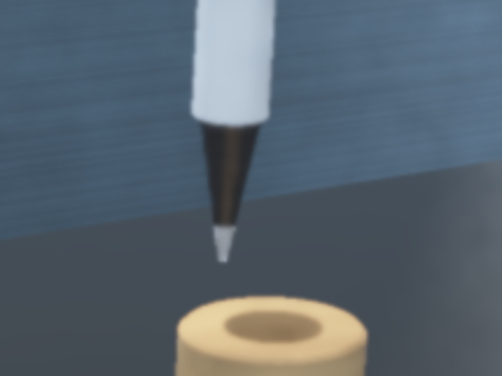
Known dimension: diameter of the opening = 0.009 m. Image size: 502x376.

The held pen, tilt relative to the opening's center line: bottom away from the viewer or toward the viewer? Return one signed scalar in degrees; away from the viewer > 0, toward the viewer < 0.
2

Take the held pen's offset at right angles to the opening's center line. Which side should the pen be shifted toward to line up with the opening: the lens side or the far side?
the lens side

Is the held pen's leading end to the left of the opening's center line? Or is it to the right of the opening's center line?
Left

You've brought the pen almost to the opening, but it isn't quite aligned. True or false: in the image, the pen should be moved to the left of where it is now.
False

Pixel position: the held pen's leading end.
(222, 260)

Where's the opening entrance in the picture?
(273, 326)

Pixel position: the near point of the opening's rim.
(273, 343)

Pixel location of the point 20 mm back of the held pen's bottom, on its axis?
(233, 61)

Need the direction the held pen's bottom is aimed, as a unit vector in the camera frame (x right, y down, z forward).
[-0.08, 0.97, 0.21]

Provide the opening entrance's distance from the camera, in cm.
22.3 cm

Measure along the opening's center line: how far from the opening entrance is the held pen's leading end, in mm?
0.2 mm

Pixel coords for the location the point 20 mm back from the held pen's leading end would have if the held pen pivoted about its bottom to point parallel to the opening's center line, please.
(232, 60)

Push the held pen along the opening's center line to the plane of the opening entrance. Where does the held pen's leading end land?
(222, 262)

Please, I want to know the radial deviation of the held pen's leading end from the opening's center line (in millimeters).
18.8 mm
